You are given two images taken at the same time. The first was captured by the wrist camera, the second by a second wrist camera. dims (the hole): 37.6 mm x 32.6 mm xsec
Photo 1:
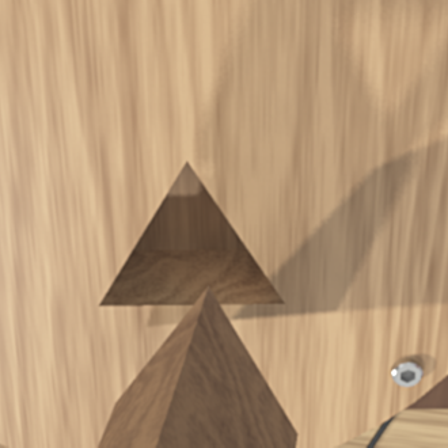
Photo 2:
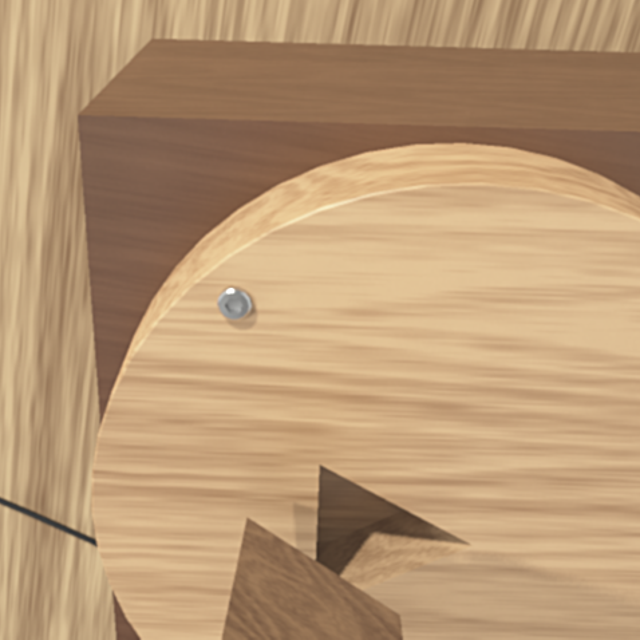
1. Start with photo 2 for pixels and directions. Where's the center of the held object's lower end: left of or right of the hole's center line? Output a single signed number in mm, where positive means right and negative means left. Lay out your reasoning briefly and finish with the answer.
Leading end at [294, 602], hole at [368, 541]
Gap along the axis ≈ 15.7 mm
Pushed straight in, it lands at [296, 550]
Its miss has a component of 72.2 px left
Scale that way ≈ 4.79 px/mm
Offset = 72.2 / 4.79 = 15.1 mm
Answer: -15.1
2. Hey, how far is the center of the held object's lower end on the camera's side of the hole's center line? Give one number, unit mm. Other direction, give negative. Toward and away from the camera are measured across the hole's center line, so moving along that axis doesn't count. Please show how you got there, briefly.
Photo 2: leading end at [294, 602], hole at [368, 541]
Photo 1: leading end at [207, 372], hole at [190, 259]
Let g be the gap along the axis, d the offset away from photo 2's camera, and s the offset to the right in photo 2
s ≈ -15.1 mm
In photo 2 it looks 10.8 mm out along the axis: 0.62 g + 0.78 d + 0.05 s = 10.8
In photo 1 it looks 3.5 mm across the axis (right is positive): 1.0 d - 0.09 s = 3.5
Solving: g = 15.9 mm, d = 2.1 mm
Answer: -2.1
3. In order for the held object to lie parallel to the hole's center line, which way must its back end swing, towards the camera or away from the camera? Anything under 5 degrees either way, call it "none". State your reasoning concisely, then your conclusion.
If it were straight, the held object would be seen about 42° from end-on
It's seen about 30° from end-on
Its back end leans 42 - 30 = 12° towards the camera, so its leading end points away from the camera
Answer: Away
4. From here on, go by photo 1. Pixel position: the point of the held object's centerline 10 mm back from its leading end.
[196, 408]
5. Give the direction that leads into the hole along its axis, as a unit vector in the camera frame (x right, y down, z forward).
[0.03, -0.42, 0.91]
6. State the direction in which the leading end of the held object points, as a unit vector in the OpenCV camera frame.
[0.23, -0.43, 0.87]
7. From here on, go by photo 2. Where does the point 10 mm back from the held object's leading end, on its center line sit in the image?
[292, 630]
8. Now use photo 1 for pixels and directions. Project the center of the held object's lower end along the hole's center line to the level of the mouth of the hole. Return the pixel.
[206, 321]
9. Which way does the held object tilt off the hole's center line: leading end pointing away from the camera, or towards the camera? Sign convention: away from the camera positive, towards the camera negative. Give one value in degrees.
-2
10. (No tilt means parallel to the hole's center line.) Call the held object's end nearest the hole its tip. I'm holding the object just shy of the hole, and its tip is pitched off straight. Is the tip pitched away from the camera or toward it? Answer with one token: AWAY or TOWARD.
TOWARD
